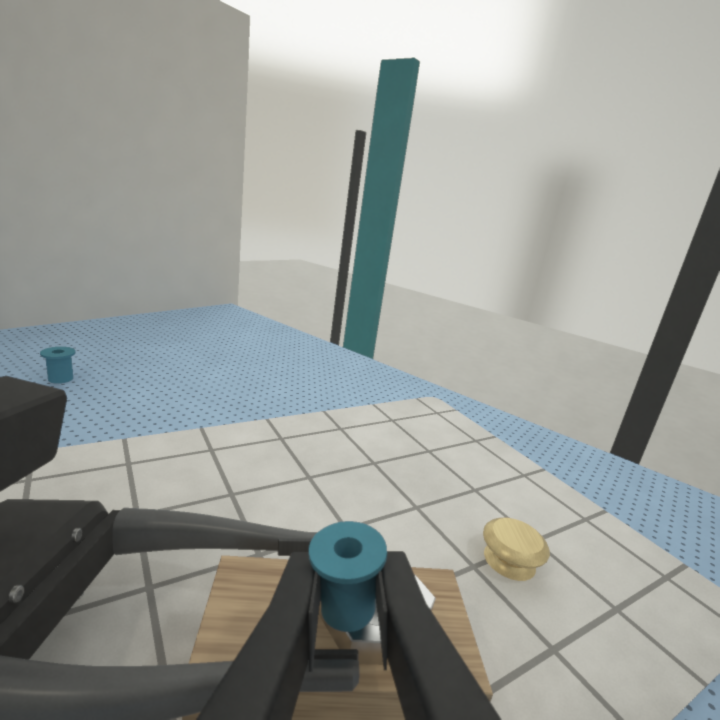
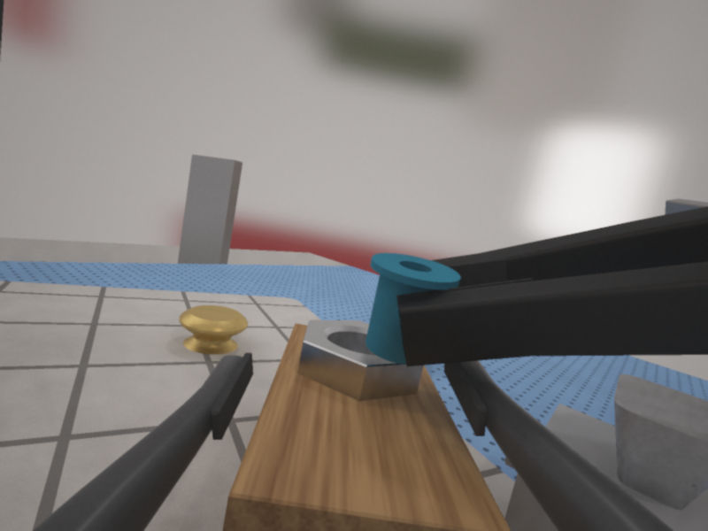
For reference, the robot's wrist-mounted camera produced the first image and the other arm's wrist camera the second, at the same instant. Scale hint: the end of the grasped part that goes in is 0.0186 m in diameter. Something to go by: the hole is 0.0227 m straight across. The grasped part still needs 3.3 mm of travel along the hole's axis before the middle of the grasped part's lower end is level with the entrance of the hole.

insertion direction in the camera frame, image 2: [-0.19, 0.97, 0.14]
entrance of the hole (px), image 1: [378, 594]
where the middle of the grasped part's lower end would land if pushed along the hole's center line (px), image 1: [346, 614]
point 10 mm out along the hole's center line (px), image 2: [368, 310]
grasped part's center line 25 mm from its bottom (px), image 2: [415, 268]
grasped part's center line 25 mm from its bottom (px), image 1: [348, 549]
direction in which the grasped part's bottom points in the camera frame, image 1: [-0.01, 0.94, 0.34]
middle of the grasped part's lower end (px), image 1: [348, 607]
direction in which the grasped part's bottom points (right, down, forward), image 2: [-0.18, 0.95, 0.27]

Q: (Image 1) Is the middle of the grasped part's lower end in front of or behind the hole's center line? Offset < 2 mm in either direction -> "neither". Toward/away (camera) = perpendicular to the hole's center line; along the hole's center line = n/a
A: in front
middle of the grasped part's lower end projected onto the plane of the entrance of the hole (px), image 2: [393, 358]
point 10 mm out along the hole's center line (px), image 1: [383, 573]

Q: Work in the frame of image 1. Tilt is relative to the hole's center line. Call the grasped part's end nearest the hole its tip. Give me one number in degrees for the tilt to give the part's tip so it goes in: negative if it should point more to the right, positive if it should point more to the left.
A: +7°
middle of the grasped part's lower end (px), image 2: [396, 347]
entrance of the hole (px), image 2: [362, 339]

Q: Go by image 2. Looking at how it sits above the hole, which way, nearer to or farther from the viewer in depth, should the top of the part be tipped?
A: Away from the viewer

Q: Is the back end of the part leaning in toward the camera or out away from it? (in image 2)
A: toward
